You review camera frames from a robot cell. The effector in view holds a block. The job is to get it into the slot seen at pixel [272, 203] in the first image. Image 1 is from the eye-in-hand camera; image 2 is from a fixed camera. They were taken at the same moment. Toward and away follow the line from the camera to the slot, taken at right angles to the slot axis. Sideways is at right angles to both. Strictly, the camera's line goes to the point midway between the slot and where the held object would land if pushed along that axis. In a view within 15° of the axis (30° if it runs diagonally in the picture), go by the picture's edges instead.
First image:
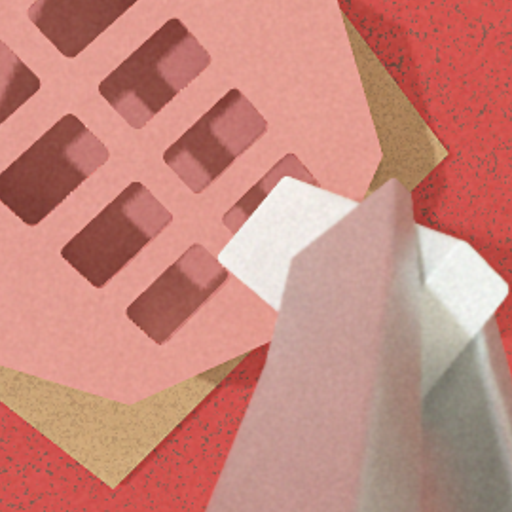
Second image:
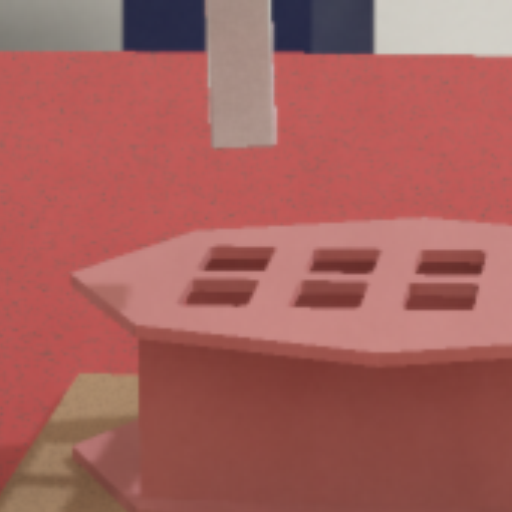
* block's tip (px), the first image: x=270, y=232
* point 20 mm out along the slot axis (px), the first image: x=300, y=214
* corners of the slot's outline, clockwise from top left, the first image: x=218, y=219, x=290, y=149, x=323, y=188, x=254, y=256
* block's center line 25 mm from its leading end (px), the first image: x=316, y=260
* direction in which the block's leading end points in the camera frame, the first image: [-0.39, -0.24, 0.89]
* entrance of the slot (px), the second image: x=218, y=292
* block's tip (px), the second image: x=243, y=139
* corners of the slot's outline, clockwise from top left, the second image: x=191, y=278, x=260, y=279, x=247, y=306, x=174, y=305
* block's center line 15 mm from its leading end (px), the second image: x=239, y=49
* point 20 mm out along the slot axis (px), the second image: x=218, y=174
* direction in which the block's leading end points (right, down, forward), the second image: [0.06, 0.94, 0.35]
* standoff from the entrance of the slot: 24.7 mm
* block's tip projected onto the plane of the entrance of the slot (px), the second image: x=242, y=283
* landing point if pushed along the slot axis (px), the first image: x=238, y=216
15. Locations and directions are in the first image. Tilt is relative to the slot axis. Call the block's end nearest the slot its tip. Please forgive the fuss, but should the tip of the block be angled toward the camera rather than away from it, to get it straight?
No
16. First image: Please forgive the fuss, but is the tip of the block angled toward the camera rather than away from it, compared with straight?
Yes
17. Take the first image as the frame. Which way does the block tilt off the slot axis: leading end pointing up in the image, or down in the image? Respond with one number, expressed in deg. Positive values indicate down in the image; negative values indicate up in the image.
-1
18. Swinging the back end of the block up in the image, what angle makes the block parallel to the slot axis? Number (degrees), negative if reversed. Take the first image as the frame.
1
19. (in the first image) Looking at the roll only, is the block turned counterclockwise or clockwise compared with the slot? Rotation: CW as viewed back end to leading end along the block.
counterclockwise
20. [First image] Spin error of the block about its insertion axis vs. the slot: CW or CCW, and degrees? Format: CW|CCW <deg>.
CCW 6
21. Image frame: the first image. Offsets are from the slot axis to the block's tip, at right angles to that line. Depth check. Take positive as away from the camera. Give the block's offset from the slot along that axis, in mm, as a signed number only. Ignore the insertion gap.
-5.9
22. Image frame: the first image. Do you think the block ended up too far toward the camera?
Yes
